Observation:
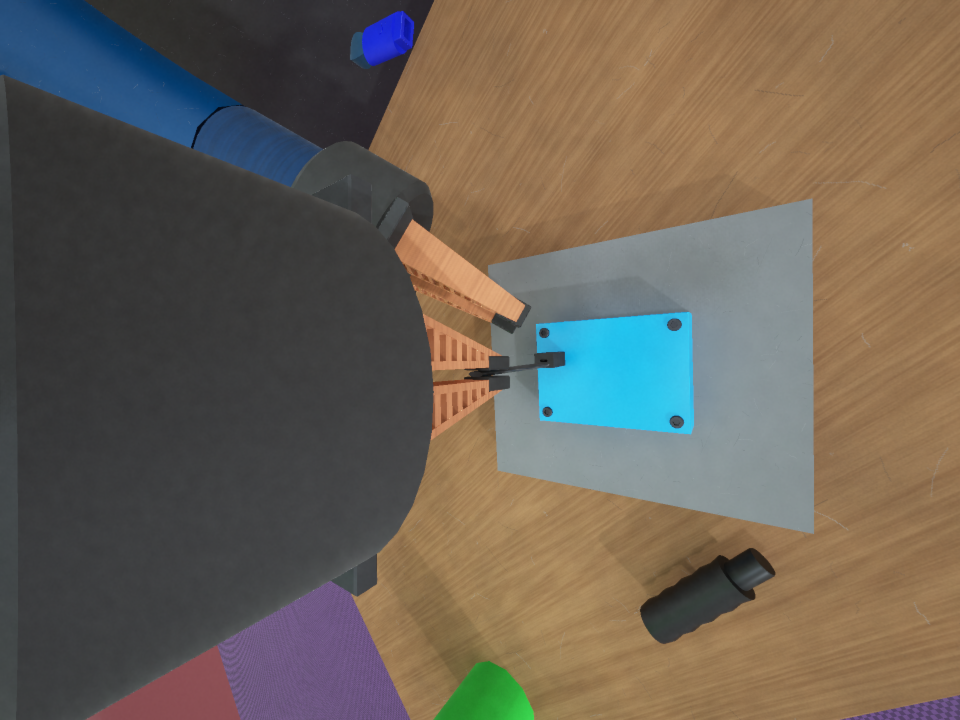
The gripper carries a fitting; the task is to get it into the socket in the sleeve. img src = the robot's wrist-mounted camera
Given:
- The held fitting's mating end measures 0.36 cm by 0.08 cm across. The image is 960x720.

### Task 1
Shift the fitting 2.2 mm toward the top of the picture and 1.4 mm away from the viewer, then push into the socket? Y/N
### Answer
No. Twist the fitting 2 degrees anticlockwise, as seen from its tail end. Then make that move, and push it straight in.

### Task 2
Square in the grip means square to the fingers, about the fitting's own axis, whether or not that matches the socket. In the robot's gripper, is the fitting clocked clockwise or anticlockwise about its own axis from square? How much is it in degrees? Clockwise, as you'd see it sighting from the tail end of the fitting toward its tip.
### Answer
Unclear from this view: probably between 33 degrees clockwise and 4 degrees anticlockwise. A closer look or another angle would help.
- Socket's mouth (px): (543, 360)
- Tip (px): (546, 364)
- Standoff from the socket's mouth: 0.9 mm
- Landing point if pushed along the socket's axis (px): (546, 364)
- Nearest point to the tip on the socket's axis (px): (542, 360)
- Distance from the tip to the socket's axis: 2.6 mm
